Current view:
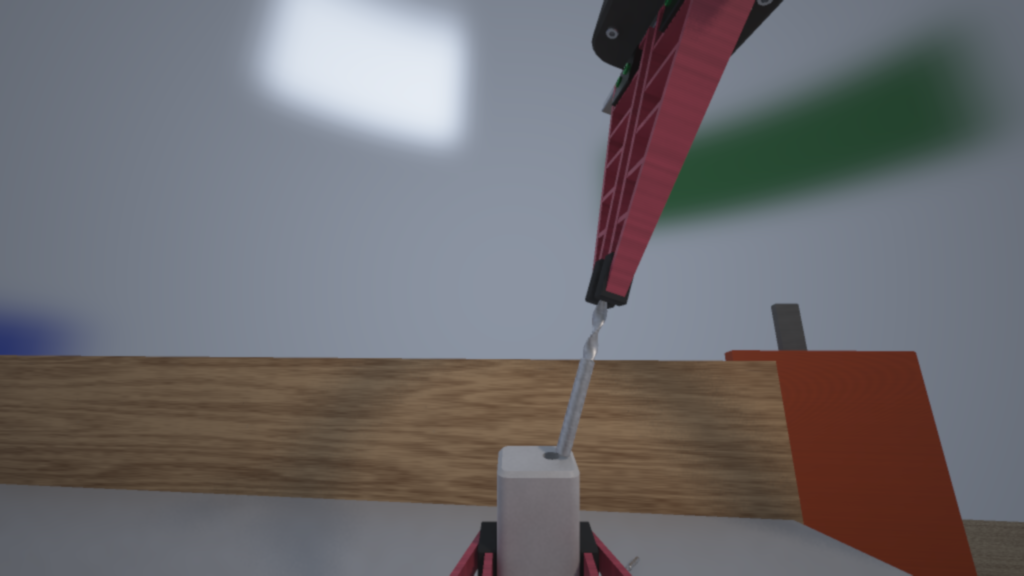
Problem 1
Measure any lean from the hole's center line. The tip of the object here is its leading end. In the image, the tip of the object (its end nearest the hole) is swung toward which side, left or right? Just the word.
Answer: left

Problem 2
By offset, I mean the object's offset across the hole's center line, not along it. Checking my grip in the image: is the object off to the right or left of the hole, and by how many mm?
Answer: Right, 3.2 mm

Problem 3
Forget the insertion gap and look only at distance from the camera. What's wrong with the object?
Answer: Too close to the camera.

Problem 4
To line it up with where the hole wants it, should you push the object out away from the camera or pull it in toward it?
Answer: Push out

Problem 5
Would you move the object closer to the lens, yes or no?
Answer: No

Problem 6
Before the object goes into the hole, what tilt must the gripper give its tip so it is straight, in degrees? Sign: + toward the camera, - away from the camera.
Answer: -13°

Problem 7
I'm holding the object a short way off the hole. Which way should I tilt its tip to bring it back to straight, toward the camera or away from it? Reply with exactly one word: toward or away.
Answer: away
